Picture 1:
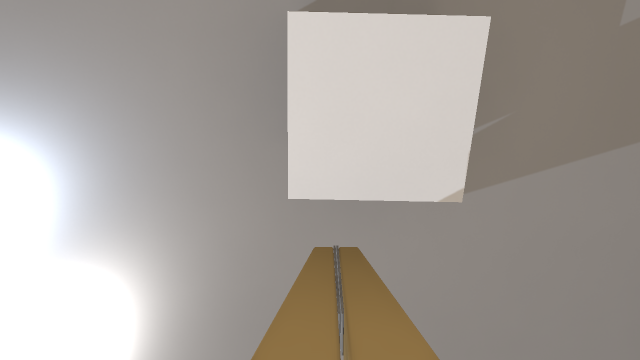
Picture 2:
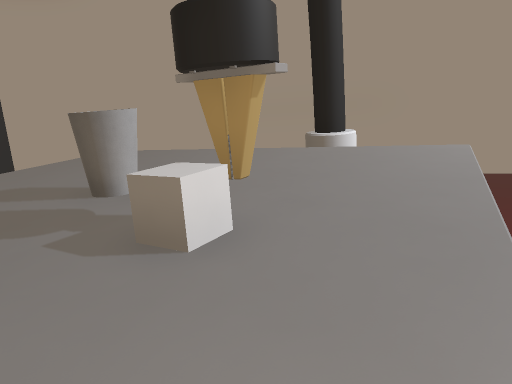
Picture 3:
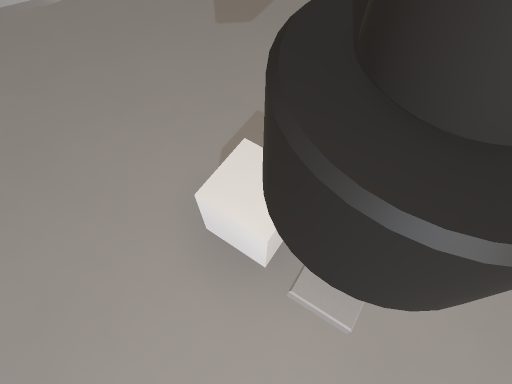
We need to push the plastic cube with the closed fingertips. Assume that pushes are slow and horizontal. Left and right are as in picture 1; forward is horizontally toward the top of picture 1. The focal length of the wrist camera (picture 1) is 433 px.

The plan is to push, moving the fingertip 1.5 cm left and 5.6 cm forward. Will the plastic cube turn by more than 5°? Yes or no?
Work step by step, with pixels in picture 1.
The push goes from (335, 263) to (282, 87).
In picture 1, it goes mostly up.
The center of mass is at (371, 97). Projected to the push's height, it's at (373, 101).
The push's line passes left of the center of mass.
Pushing up, left of the center of mass, turns it clockwise.
Answer: Yes
